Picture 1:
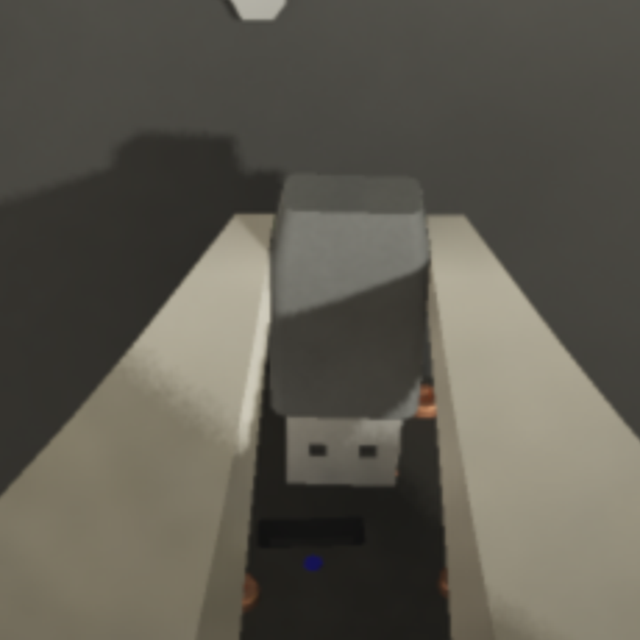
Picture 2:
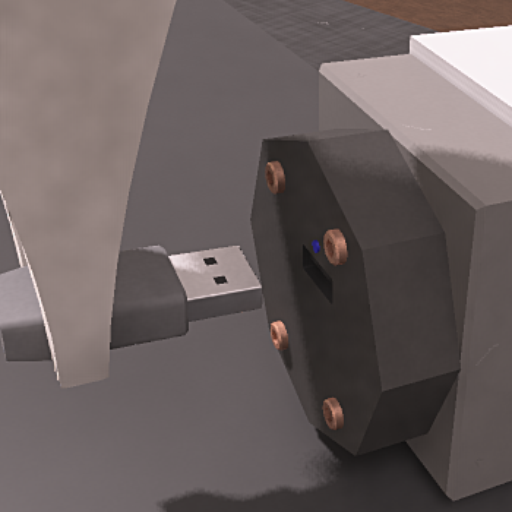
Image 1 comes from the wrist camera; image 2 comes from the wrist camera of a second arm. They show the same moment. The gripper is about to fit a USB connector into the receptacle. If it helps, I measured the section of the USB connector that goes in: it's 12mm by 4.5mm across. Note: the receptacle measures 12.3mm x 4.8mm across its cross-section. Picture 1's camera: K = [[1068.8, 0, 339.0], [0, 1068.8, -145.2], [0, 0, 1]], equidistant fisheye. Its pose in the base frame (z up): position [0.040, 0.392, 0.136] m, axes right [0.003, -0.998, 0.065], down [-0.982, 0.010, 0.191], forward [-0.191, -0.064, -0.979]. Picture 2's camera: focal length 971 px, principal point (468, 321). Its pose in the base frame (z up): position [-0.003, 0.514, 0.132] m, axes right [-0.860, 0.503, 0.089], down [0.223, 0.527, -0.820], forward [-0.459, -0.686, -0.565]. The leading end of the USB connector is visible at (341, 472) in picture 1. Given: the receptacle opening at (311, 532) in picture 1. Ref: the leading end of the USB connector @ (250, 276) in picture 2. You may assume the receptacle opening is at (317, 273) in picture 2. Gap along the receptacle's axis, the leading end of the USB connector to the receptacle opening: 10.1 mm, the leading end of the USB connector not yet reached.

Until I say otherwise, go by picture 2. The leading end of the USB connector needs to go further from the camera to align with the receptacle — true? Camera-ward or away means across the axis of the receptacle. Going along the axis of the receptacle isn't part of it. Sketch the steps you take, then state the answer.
Picture 2: tip at (250, 276), receptacle at (317, 273)
Picture 1: tip at (341, 472), receptacle at (311, 532)
Let g be the gap along the axis, d the offset away from picture 2's camera, and s the offset downward in picture 2
s ≈ -1.9 mm
In picture 2 it looks 10.5 mm out along the axis: 0.94 g + 0.33 d = 10.5
In picture 1 it looks 3.5 mm across the axis (right is positive): 0.81 d - 0.58 s = 3.5
Solving: g = 10.1 mm, d = 3.0 mm
Final answer: No

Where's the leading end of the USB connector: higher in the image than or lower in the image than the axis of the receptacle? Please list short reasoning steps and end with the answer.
Tip at (250, 276), receptacle at (317, 273)
Gap along the axis ≈ 10.1 mm
Pushed straight in, it lands at (308, 263)
Its miss has a component of 11.4 px toward the top of the picture
Scale that way ≈ 6.11 px/mm
Offset = 11.4 / 6.11 = 1.9 mm
Final answer: Higher

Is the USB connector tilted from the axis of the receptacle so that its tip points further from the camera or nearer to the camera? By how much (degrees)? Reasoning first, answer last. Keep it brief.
If it were straight, the USB connector would be seen about 74° from end-on
It's seen about 75° from end-on
Its back end leans 75 - 74 = 1° further from the camera, so its tip points nearer to the camera
Final answer: 1° nearer

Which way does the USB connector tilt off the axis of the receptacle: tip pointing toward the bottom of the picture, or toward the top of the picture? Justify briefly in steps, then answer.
Tip at (250, 276)
30 mm back along its center line: (51, 310)
If it were straight, that would be at (53, 317)
The difference has a component of 7.6 px toward the top of the picture
At about 6.86 px/mm, that's 7.6 / 6.86 = 1.1 mm
Its back end leans asin(1.1 / 30) = 2° that way, so its tip points toward the bottom of the picture
Final answer: Down
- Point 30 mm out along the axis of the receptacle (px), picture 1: (307, 336)
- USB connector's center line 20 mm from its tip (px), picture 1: (347, 337)
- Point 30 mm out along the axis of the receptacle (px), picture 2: (129, 314)
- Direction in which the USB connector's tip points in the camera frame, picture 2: [0.87, -0.19, 0.46]
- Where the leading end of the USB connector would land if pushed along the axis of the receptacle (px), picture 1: (341, 530)
